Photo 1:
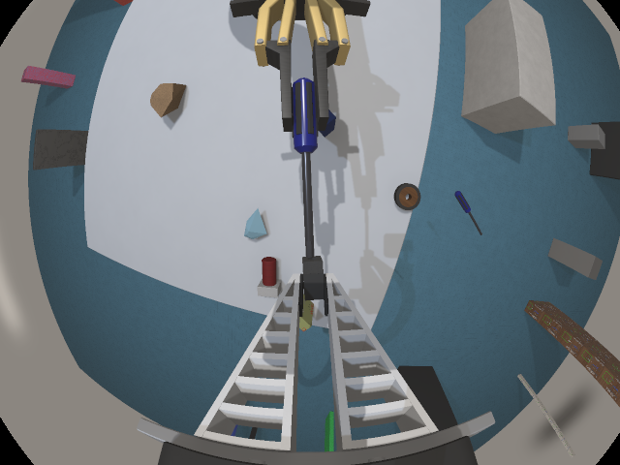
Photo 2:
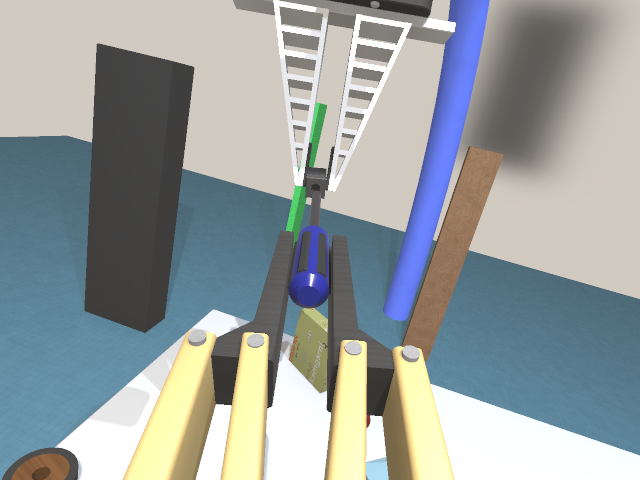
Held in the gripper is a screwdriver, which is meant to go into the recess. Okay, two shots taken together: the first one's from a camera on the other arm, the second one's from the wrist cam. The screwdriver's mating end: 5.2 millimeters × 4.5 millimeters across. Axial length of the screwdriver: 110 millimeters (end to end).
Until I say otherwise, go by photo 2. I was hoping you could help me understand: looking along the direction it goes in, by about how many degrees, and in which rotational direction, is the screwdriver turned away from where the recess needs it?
18° counterclockwise
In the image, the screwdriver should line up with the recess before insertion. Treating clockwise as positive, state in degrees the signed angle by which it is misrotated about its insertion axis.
-18°
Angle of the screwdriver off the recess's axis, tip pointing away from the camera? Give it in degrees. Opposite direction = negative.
0
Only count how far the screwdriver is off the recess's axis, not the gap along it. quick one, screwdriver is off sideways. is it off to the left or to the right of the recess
to the right
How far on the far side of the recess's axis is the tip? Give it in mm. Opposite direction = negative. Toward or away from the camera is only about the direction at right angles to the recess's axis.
+3.6
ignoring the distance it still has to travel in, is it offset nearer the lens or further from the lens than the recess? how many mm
further from the lens, 3.6 mm
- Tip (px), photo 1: (310, 256)
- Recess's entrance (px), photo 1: (312, 258)
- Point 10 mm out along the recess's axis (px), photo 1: (311, 241)
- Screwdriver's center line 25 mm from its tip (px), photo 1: (308, 215)
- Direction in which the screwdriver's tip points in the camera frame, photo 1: [0.04, 0.99, 0.15]
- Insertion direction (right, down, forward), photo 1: [0.04, 0.99, 0.15]
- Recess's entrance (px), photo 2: (315, 188)
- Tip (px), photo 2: (316, 194)
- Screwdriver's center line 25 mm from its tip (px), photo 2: (315, 209)
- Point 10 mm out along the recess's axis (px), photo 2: (315, 193)
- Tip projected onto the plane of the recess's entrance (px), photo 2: (316, 194)
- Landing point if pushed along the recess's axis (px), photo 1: (310, 257)
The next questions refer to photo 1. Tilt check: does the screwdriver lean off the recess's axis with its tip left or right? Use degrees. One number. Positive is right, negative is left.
0
